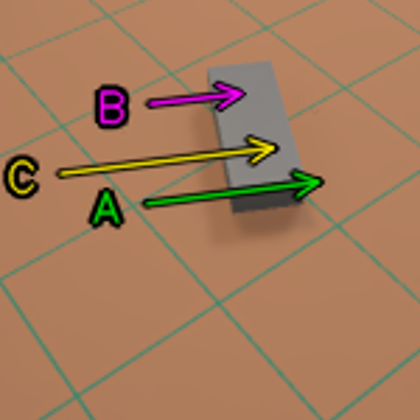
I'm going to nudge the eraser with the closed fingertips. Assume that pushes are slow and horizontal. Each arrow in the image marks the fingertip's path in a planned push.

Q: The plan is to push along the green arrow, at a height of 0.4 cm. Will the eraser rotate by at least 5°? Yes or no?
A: Yes
